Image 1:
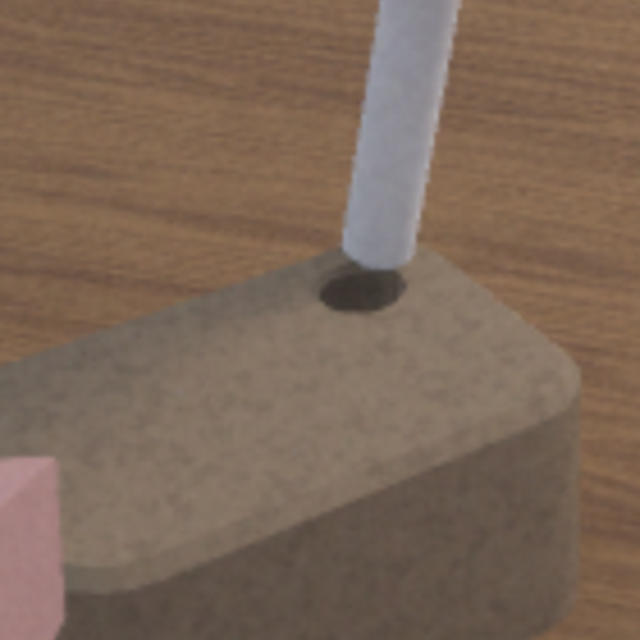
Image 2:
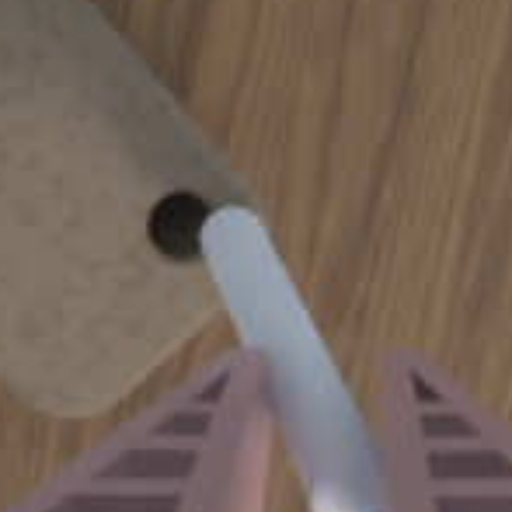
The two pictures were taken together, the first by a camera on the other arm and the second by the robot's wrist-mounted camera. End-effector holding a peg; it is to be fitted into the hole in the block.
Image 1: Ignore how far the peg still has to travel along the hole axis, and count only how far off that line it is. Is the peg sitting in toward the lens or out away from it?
out

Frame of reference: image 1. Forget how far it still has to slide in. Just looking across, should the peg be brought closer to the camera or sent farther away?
closer

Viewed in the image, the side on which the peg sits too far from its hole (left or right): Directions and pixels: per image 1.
Right

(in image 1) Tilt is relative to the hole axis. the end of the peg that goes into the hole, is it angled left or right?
left

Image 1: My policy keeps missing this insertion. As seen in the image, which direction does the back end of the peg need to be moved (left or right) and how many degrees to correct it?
Left, 10.4 degrees

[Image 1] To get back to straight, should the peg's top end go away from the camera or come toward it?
Away
